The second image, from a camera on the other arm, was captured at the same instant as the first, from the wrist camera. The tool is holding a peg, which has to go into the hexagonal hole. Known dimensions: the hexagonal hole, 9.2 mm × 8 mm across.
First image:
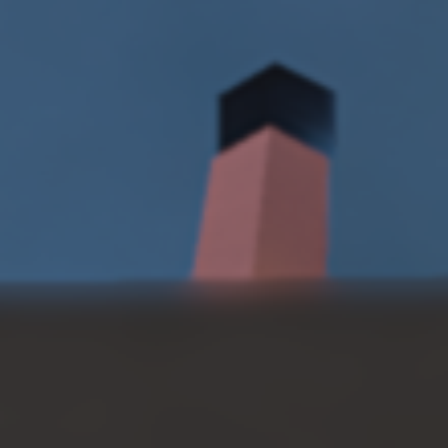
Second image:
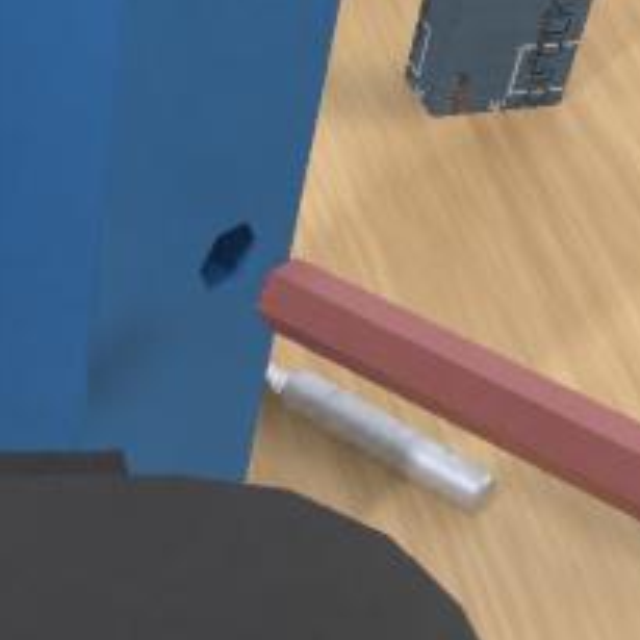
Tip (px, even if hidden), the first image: (271, 188)
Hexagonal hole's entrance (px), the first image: (277, 125)
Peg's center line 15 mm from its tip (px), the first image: (262, 265)
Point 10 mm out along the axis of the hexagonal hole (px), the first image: (286, 185)
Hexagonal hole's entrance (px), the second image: (228, 257)
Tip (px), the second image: (277, 290)
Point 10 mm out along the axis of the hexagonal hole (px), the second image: (288, 300)
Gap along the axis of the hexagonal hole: 8.7 mm
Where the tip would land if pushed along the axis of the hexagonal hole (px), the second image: (225, 252)
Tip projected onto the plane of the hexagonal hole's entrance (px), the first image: (263, 135)
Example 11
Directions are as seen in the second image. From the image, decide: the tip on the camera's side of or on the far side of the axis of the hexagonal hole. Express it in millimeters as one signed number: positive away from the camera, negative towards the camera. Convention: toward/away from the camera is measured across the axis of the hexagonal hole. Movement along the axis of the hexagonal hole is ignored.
-1.1
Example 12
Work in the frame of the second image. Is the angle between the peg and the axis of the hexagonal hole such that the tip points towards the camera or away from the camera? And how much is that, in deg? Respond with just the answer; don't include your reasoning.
Towards, 0.7 degrees
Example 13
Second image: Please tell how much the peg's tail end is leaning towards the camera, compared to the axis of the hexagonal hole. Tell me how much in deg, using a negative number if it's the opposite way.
-0.7
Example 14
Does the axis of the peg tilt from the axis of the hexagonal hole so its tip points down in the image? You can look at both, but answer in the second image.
Yes
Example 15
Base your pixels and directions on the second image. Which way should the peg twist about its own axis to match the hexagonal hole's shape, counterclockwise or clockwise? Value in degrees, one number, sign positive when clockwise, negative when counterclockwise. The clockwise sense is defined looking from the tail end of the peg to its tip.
0.0
